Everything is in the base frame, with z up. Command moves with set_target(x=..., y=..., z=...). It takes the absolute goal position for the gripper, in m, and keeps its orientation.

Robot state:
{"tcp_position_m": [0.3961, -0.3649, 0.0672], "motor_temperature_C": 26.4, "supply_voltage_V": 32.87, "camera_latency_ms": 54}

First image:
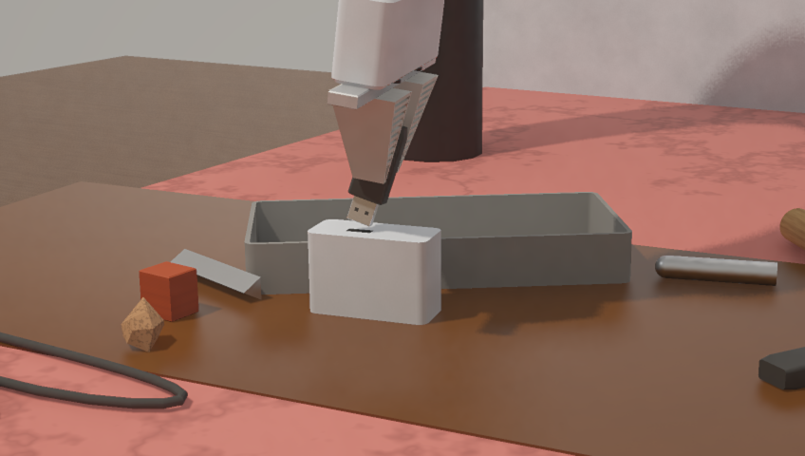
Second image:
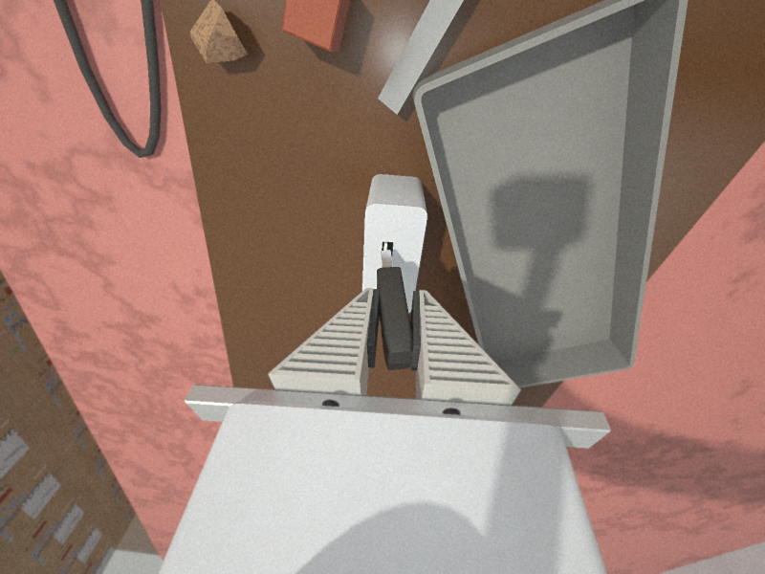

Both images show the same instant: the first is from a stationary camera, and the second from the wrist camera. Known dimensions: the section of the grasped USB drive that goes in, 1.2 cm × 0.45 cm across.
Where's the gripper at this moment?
[0.3961, -0.3649, 0.0672]
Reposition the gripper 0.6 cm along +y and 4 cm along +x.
set_target(x=0.4361, y=-0.3589, z=0.0672)
